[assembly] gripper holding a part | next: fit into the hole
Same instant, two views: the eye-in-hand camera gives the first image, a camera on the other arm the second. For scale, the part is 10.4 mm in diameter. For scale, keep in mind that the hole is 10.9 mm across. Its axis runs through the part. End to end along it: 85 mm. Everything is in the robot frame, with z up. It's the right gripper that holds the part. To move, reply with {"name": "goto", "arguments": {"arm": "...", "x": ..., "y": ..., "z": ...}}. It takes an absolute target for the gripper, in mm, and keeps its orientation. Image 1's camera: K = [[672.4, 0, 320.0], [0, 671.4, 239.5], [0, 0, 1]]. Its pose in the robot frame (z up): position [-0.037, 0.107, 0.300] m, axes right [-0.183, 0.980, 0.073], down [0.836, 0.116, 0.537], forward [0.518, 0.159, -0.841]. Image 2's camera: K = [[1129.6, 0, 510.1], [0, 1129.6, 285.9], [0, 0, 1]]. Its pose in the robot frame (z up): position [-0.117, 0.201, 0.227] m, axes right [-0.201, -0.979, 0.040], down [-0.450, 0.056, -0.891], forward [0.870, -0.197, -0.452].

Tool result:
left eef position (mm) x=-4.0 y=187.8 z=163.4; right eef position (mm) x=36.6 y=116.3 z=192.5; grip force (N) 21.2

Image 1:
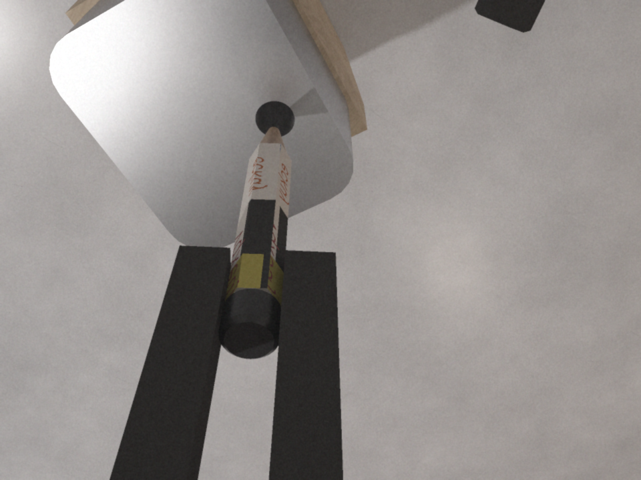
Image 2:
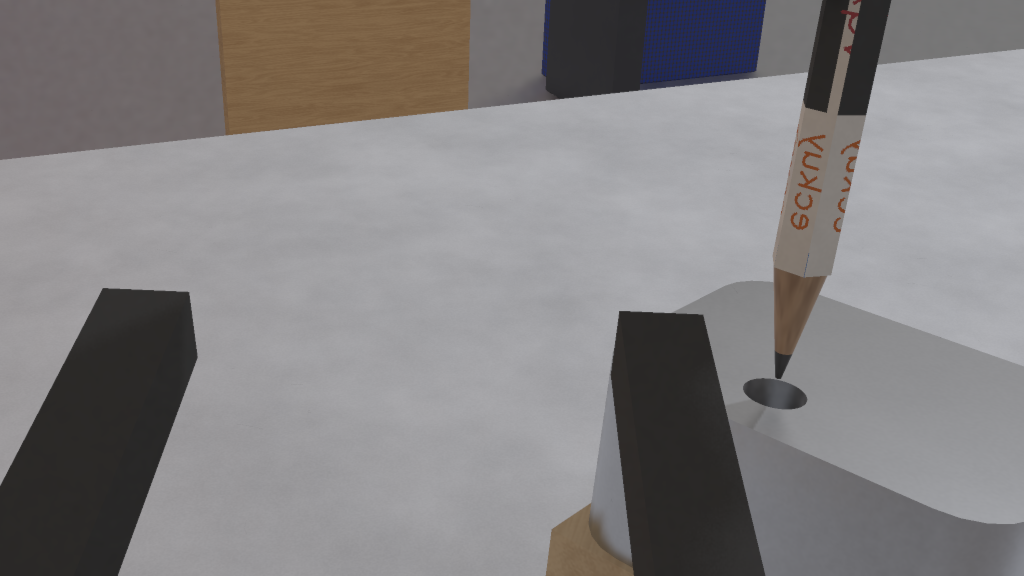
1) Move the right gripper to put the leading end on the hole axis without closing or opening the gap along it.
{"name": "goto", "arguments": {"arm": "right", "x": 36.7, "y": 116.2, "z": 192.5}}
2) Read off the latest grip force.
21.2 N
